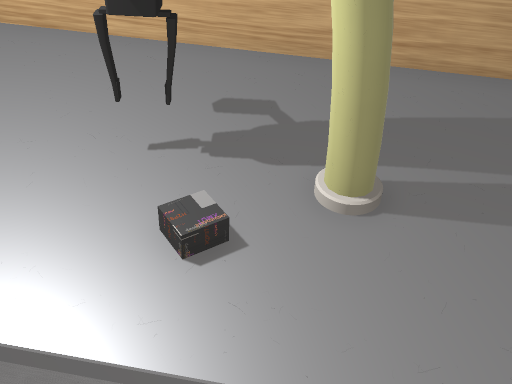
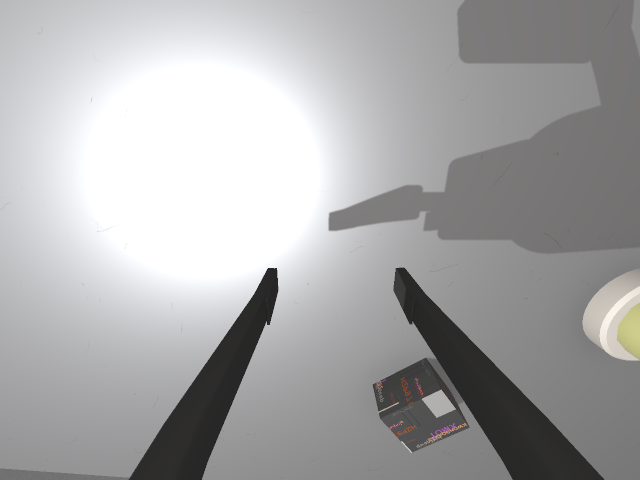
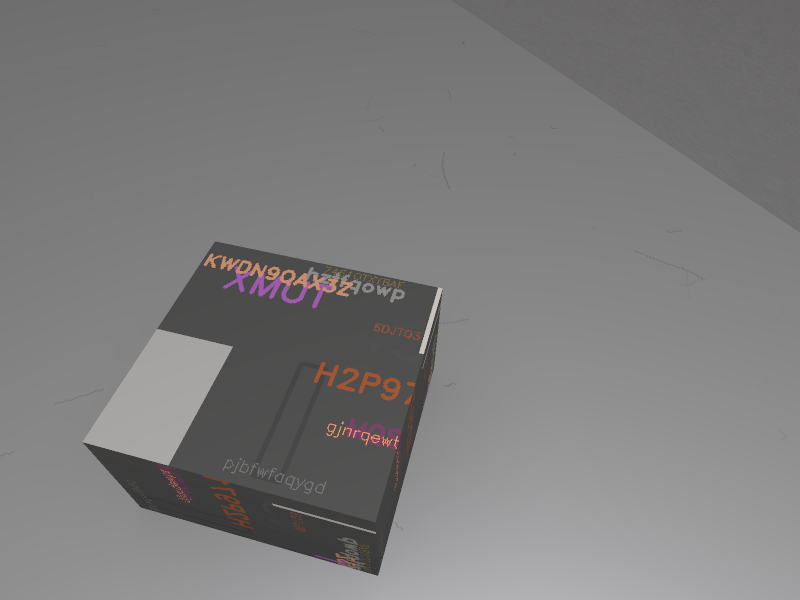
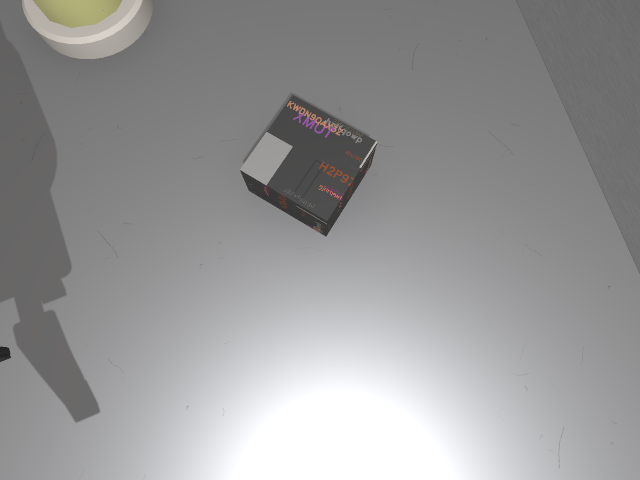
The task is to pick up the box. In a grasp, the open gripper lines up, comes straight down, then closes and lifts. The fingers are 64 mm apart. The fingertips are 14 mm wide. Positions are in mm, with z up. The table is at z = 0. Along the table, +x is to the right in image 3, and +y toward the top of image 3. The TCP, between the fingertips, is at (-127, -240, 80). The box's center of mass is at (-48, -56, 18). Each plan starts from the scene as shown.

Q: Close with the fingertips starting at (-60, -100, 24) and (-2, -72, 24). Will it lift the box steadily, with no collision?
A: No.

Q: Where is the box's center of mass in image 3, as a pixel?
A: (291, 398)

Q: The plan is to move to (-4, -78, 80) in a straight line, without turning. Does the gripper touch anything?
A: No

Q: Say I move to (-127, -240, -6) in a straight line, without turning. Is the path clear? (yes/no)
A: no

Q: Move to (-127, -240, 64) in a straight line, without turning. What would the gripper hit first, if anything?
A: Nothing

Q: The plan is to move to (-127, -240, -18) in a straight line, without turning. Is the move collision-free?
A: No.

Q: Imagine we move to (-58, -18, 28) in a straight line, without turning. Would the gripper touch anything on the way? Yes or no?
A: Yes
